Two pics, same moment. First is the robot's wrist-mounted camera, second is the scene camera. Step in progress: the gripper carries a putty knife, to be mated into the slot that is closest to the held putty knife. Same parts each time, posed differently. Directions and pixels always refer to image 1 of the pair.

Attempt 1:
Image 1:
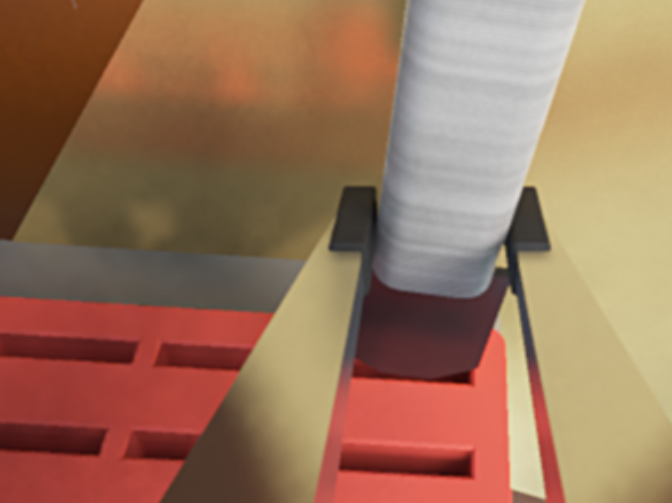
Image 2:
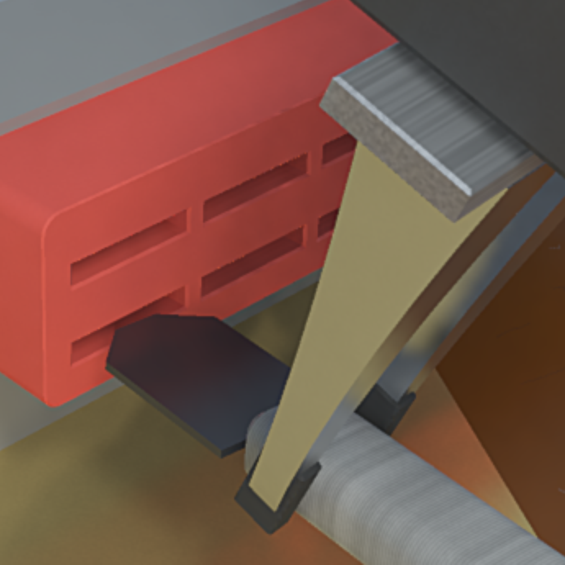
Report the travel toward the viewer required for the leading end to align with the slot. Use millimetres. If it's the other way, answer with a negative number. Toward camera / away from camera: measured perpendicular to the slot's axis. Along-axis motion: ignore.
-2.4

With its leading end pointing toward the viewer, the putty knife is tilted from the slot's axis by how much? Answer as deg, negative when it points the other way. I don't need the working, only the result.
0

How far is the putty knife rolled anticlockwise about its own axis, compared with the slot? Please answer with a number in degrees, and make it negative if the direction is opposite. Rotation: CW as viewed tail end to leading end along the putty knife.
-2

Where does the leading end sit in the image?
[405, 373]

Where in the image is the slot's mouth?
[399, 367]

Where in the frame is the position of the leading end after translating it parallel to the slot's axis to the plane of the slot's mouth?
[405, 379]

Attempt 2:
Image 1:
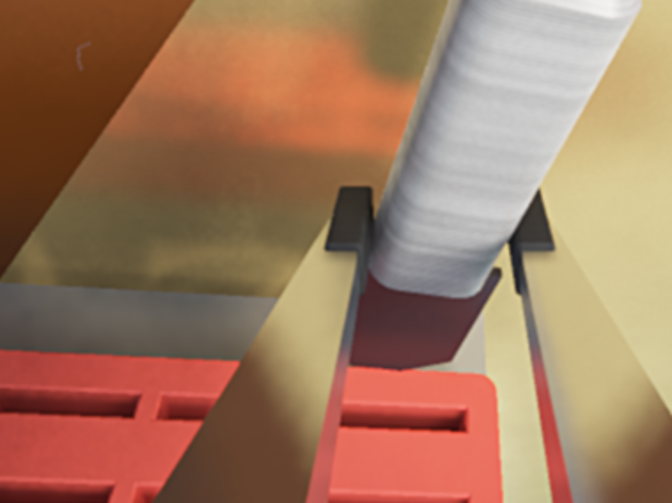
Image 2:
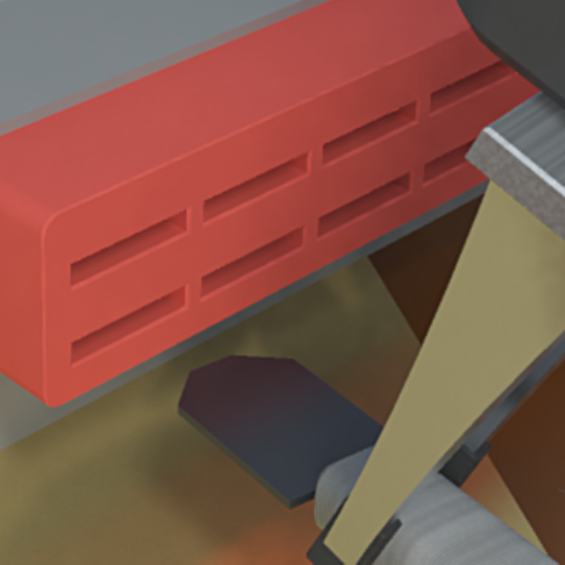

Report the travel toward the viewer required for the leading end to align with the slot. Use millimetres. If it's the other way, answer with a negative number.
2.5

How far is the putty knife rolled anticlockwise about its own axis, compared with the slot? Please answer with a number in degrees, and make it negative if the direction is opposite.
0

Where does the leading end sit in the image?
[376, 366]

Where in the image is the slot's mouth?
[396, 416]

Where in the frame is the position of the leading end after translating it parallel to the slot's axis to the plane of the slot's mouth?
[372, 401]
